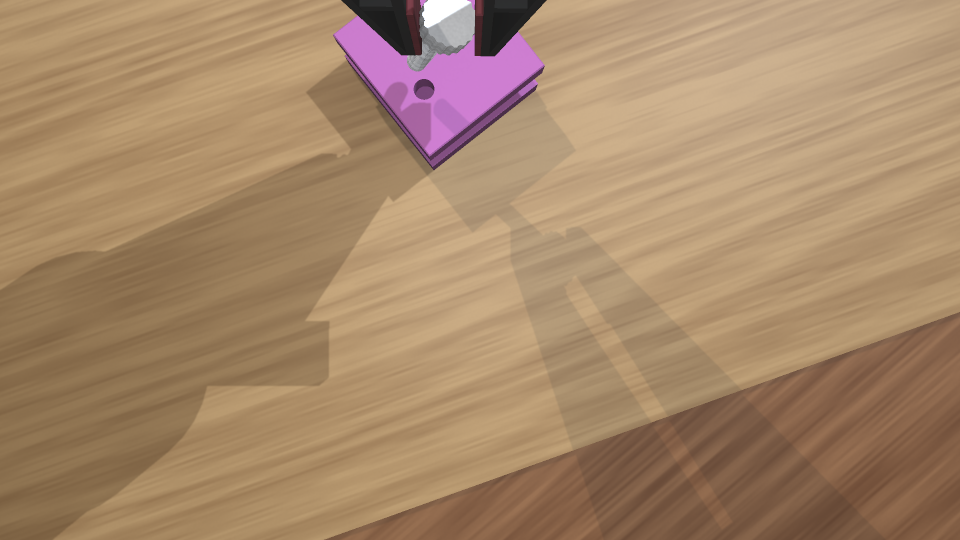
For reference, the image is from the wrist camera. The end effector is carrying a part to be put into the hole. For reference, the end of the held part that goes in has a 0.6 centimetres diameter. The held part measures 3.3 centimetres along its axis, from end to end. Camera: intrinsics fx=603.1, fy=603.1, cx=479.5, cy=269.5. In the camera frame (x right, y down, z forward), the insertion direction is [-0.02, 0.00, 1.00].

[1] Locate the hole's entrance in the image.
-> (424, 89)
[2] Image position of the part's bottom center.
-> (416, 61)
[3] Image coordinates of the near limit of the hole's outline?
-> (426, 99)
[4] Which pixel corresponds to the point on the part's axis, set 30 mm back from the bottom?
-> (446, 23)
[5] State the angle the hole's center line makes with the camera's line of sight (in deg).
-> 17°
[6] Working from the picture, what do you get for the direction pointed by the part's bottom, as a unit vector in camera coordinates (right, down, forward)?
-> [-0.36, 0.00, 0.93]
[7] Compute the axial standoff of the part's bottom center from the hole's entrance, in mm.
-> 12.2 mm
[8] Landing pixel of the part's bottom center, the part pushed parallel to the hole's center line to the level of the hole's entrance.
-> (419, 75)
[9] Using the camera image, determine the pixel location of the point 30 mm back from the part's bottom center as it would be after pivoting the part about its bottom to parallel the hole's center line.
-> (406, 19)
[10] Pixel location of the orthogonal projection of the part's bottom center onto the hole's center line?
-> (421, 76)
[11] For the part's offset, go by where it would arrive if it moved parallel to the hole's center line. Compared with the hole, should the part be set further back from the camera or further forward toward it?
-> Further forward
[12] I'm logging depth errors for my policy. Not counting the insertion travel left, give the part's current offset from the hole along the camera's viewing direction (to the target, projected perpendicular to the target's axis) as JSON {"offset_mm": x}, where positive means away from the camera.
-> {"offset_mm": 4.7}
